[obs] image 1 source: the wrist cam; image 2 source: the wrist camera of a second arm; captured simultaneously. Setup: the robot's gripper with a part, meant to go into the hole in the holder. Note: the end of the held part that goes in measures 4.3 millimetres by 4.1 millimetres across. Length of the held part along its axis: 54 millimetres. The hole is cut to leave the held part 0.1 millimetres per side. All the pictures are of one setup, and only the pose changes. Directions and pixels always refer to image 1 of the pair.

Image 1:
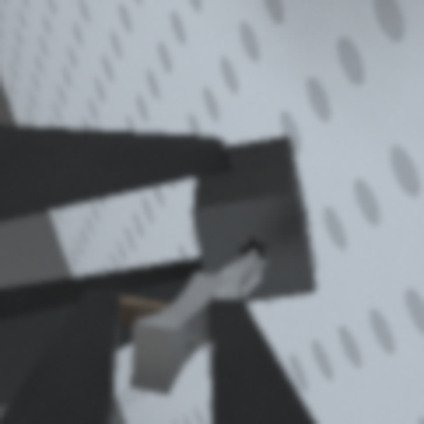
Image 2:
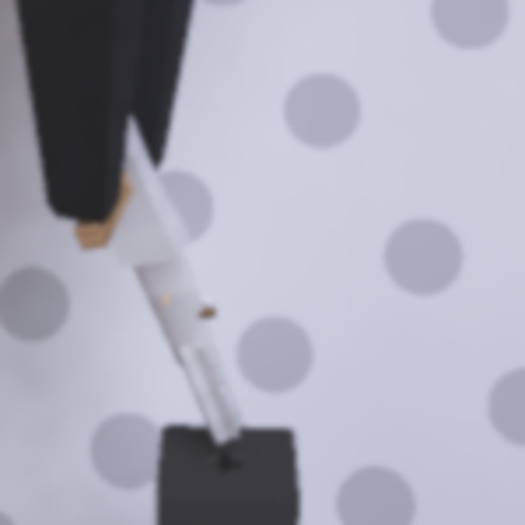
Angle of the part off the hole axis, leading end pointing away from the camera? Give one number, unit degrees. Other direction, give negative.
16

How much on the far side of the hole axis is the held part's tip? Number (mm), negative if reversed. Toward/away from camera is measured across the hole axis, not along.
0.0

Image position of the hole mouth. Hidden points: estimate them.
[253, 251]

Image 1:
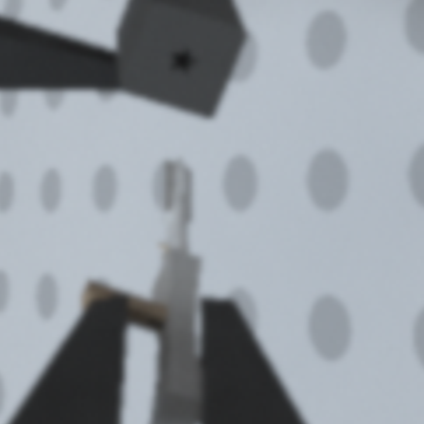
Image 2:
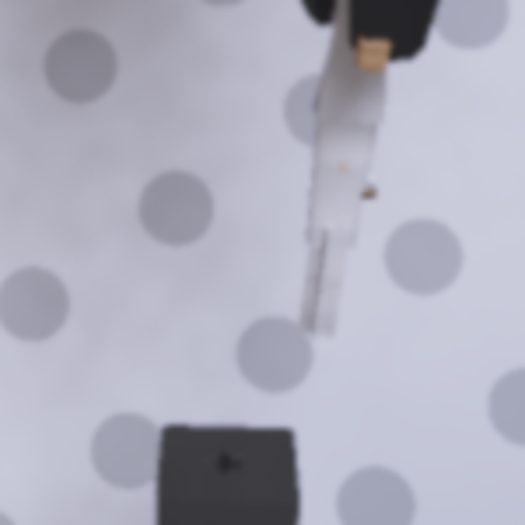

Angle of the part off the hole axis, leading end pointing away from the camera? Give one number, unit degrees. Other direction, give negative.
-2

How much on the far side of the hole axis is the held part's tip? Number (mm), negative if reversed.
9.2

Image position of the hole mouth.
[183, 61]

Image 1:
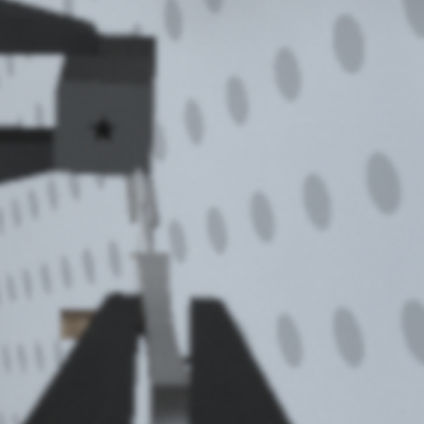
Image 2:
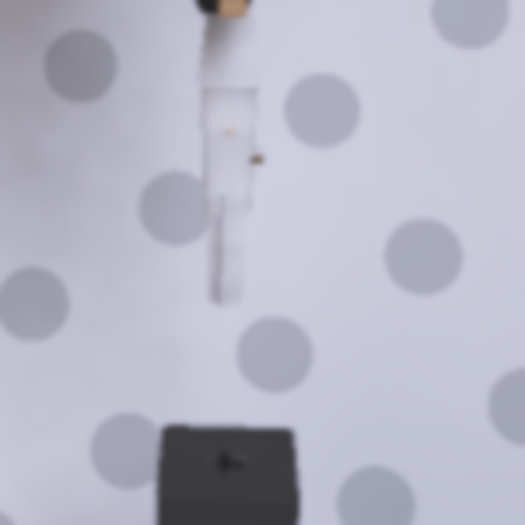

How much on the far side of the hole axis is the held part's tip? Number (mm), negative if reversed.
-0.8

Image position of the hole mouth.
[103, 130]

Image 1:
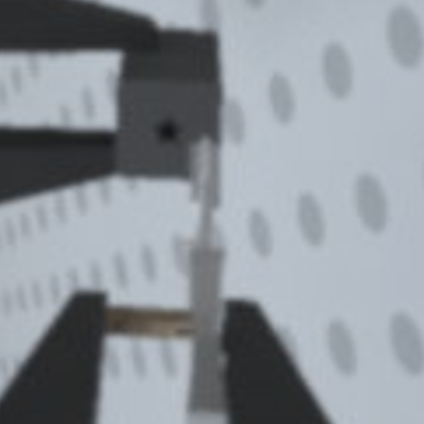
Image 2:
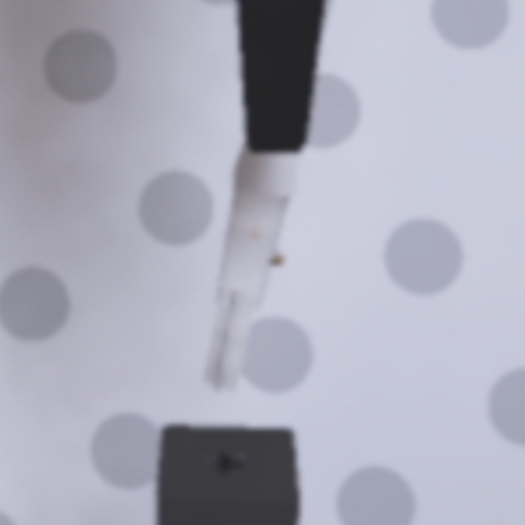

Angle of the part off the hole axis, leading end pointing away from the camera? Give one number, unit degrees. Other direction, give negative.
-10

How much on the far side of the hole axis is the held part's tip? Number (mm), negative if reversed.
-0.7

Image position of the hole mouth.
[168, 131]
